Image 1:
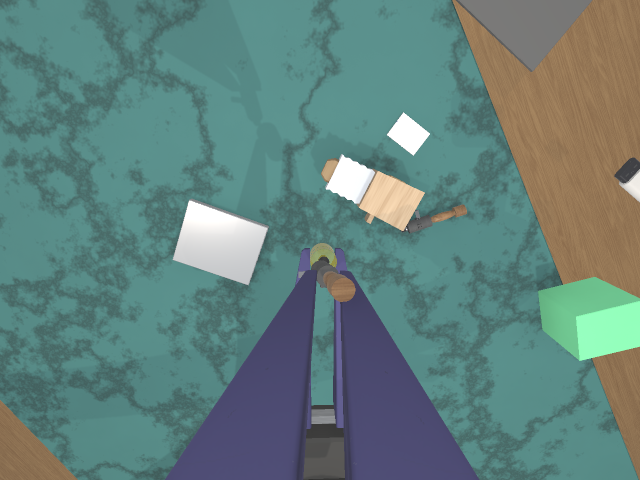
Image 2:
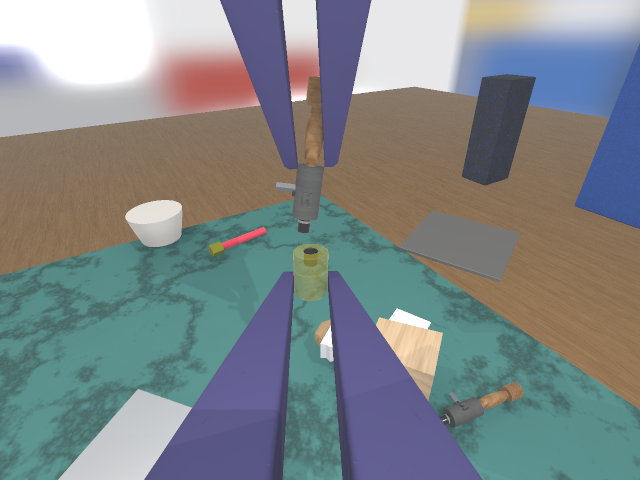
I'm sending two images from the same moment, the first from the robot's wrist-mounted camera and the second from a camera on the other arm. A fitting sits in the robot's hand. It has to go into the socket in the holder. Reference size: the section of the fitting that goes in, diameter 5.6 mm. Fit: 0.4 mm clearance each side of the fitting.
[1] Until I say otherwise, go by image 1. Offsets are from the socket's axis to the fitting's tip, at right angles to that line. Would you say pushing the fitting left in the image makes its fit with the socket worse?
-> Yes

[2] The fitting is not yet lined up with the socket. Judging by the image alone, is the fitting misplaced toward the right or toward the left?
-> Toward the left

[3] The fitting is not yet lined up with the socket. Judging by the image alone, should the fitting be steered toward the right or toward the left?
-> Toward the right

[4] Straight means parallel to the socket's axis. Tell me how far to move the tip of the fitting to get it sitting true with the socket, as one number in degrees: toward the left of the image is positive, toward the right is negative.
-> -7.2°

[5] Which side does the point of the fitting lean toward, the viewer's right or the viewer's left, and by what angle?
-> The viewer's left, 7.2°

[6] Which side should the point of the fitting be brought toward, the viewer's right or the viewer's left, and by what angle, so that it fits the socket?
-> The viewer's right, 7.2°

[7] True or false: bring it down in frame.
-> False

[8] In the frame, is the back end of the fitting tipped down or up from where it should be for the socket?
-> up

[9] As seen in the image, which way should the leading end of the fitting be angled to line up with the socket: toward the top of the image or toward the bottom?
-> top
